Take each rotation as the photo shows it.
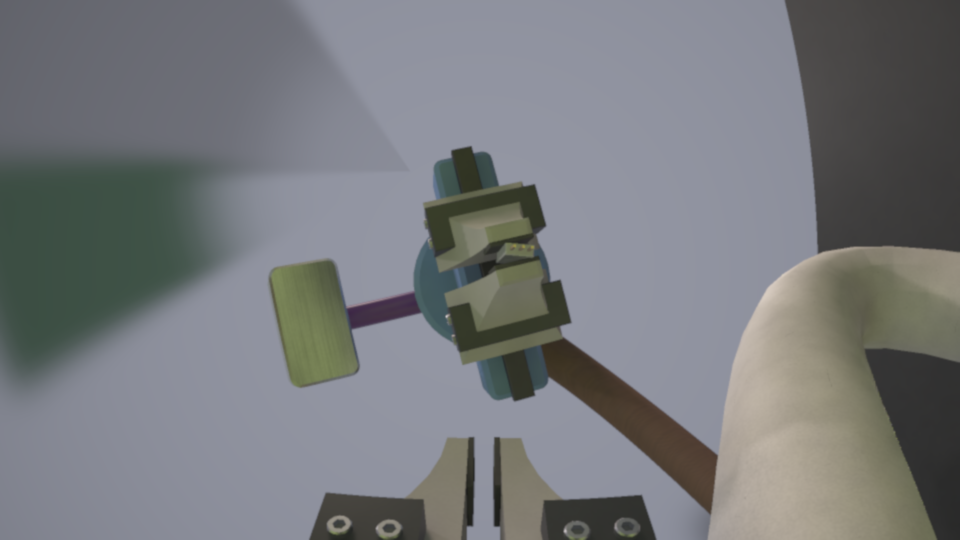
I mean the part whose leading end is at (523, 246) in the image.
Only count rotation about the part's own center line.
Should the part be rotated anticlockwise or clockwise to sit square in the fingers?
anticlockwise
